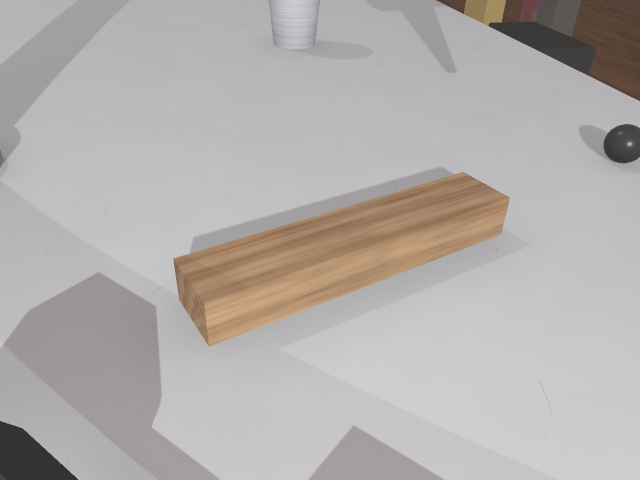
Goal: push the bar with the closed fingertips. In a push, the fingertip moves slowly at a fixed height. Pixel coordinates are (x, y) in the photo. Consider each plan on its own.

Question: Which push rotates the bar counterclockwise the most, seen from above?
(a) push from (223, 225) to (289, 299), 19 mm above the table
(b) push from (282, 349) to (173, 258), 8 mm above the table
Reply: (a)

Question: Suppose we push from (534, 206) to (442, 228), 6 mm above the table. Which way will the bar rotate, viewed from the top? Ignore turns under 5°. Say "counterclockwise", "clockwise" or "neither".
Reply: neither

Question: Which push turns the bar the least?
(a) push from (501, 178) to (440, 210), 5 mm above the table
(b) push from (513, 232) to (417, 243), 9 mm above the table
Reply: (a)

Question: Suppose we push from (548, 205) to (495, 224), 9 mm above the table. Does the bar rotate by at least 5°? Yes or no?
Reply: No
